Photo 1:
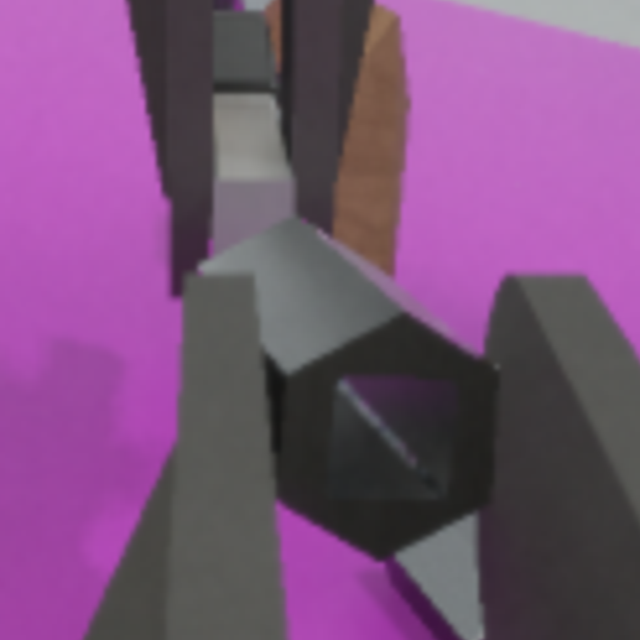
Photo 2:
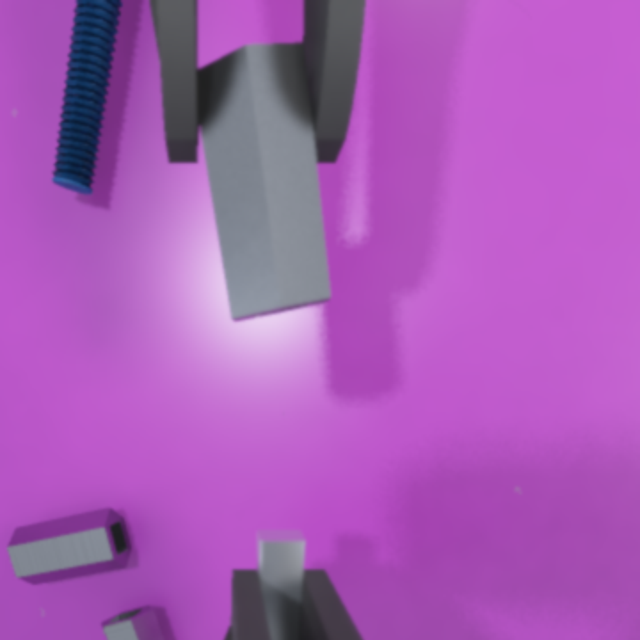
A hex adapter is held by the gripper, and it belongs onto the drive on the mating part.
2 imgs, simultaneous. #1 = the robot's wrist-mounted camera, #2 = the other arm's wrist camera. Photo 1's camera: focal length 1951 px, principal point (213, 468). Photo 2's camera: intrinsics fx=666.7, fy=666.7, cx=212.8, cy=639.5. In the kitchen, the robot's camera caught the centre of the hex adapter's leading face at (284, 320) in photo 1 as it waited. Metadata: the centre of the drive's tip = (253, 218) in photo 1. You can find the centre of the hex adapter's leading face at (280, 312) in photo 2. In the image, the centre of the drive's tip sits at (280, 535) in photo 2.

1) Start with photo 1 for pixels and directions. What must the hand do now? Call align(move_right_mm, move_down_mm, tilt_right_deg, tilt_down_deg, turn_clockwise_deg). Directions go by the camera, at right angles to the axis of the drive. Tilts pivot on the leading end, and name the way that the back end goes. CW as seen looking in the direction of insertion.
align(-1.2, -0.1, -11, 1, -4)
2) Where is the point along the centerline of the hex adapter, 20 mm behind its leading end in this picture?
(368, 413)
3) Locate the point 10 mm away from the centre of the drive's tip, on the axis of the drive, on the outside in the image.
(257, 250)
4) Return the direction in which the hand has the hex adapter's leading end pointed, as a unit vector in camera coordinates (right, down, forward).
[-0.20, -0.33, 0.92]
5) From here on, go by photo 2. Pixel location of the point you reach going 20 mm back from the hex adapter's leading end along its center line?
(254, 119)
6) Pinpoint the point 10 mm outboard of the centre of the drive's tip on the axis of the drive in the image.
(283, 463)
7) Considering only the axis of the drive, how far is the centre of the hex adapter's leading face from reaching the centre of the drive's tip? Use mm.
28.4 mm
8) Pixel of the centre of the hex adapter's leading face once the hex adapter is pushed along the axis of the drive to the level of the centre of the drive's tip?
(272, 535)
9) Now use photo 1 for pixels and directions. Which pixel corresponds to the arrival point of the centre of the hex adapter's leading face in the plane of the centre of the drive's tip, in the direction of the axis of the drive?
(268, 219)
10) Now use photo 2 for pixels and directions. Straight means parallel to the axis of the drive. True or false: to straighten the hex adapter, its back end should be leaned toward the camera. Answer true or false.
false
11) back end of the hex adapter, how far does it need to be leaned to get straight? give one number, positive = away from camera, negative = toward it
+2°
